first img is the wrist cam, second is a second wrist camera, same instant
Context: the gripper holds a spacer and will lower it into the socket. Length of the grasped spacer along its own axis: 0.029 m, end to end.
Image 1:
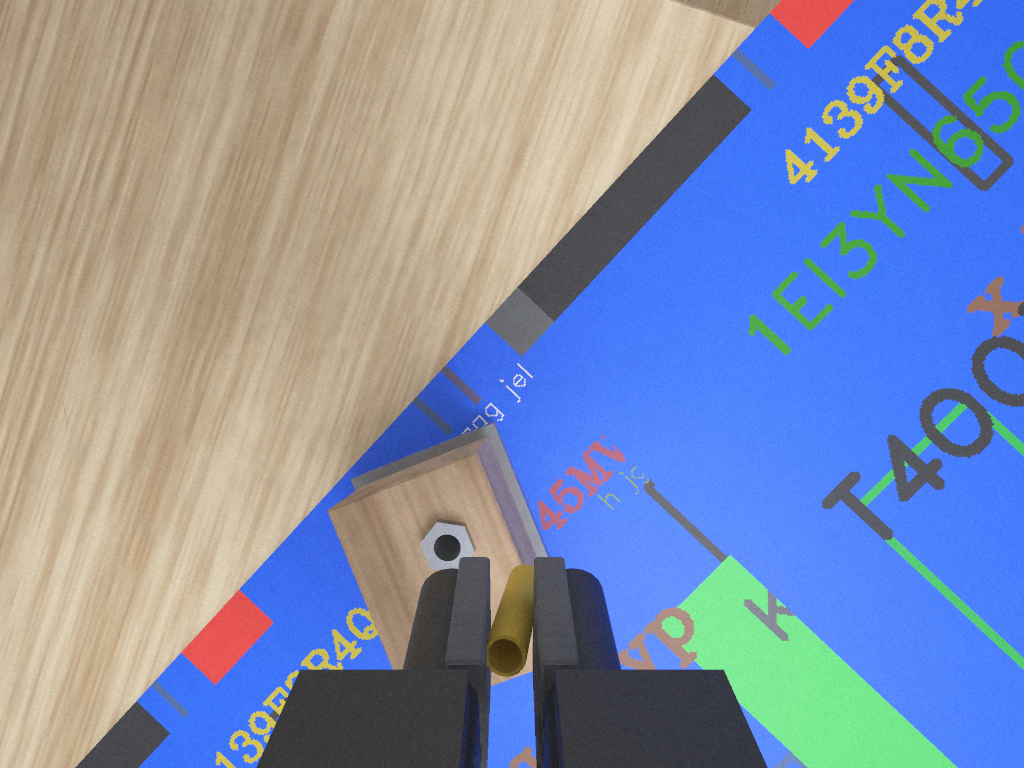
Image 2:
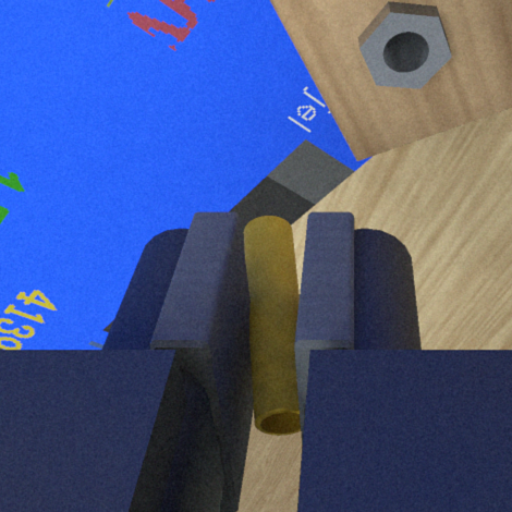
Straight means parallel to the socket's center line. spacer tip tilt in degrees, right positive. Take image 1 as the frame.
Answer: 4

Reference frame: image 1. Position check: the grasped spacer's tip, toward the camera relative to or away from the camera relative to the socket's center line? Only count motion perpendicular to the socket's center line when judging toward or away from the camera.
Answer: Toward

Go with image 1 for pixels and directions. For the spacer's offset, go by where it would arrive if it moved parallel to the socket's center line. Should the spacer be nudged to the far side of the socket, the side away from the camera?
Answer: Yes
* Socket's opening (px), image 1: [447, 547]
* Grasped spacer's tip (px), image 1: [525, 580]
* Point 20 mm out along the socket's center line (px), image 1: [431, 577]
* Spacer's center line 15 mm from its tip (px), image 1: [516, 613]
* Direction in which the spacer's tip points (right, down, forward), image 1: [0.13, -0.04, 0.99]
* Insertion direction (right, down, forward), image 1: [0.06, -0.04, 1.00]
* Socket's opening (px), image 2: [406, 52]
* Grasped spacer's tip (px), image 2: [268, 232]
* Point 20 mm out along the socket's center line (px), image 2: [419, 138]
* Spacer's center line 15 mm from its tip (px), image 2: [275, 321]
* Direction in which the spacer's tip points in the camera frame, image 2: [-0.13, -0.83, 0.54]
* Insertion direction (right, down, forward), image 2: [-0.06, -0.83, 0.55]
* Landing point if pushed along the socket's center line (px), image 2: [269, 84]
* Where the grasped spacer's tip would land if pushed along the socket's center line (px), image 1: [529, 531]

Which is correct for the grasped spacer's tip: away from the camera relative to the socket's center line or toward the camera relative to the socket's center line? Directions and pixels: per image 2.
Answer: Away
